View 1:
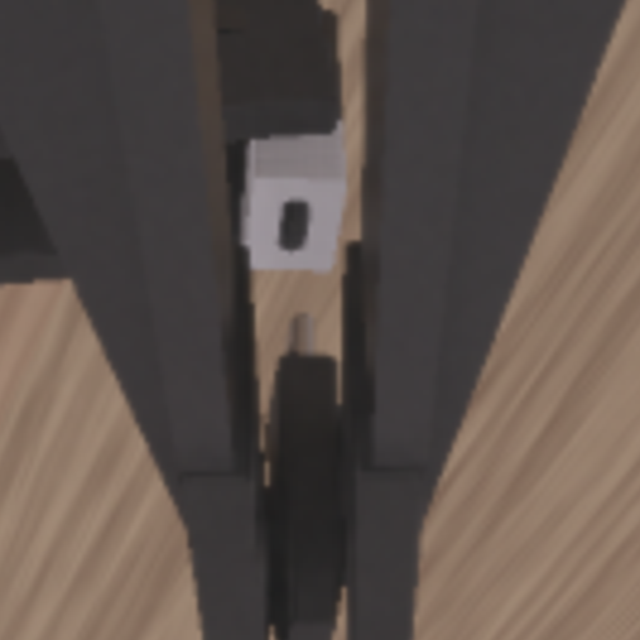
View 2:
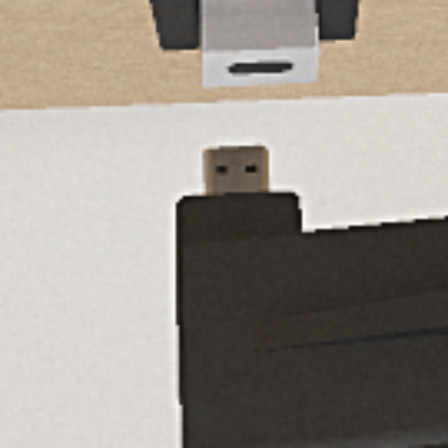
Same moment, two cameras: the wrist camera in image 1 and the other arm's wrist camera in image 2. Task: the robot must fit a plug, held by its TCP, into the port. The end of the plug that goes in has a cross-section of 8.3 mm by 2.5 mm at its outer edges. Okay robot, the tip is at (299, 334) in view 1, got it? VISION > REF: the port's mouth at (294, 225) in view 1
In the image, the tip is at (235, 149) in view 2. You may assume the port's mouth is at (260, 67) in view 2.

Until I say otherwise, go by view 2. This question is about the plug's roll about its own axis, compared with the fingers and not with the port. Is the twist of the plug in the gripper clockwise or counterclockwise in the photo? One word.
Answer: clockwise
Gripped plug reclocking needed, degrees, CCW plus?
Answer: +7.1°
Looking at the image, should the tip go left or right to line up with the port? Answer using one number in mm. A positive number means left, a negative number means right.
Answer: -3.8
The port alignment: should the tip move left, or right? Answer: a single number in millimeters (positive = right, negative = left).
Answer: +3.8
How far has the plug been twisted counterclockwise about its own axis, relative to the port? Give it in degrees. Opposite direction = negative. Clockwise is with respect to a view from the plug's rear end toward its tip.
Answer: -1.1
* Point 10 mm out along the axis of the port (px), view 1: (296, 304)
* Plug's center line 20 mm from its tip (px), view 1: (304, 504)
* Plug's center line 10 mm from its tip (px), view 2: (238, 225)
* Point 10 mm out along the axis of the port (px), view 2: (264, 137)
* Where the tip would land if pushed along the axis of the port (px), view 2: (231, 71)
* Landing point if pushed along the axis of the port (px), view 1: (296, 248)
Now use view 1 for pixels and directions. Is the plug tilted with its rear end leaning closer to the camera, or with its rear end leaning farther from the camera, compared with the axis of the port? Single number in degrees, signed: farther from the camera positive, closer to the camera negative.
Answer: 0.0
